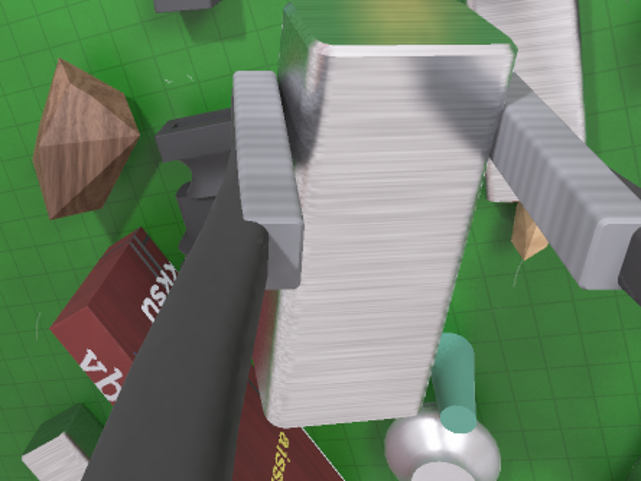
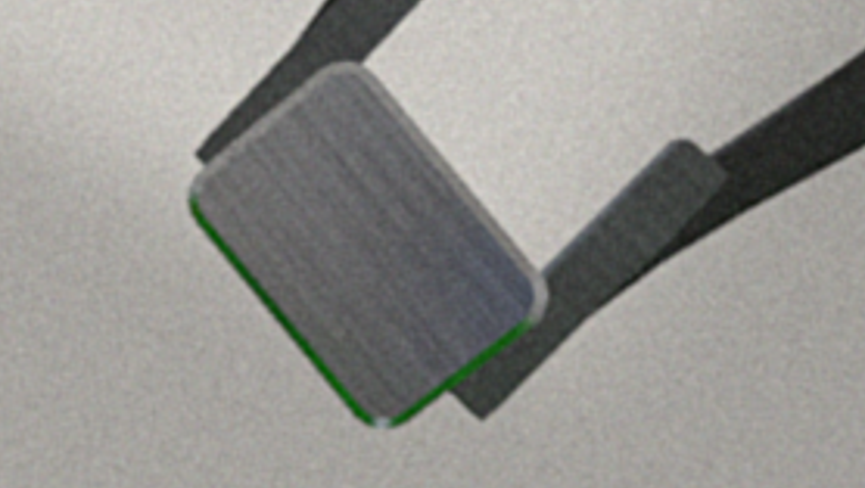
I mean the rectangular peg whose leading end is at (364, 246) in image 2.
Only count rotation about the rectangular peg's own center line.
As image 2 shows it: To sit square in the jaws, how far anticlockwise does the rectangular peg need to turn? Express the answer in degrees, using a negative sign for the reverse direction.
7
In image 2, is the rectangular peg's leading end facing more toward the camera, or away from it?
Toward
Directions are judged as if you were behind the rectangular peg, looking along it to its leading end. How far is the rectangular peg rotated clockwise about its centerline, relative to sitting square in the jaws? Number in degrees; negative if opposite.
-7
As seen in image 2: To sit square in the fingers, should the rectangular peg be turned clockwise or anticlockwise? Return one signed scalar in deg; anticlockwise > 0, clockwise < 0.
7
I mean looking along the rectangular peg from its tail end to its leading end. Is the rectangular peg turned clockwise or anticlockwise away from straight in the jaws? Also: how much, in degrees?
7° anticlockwise
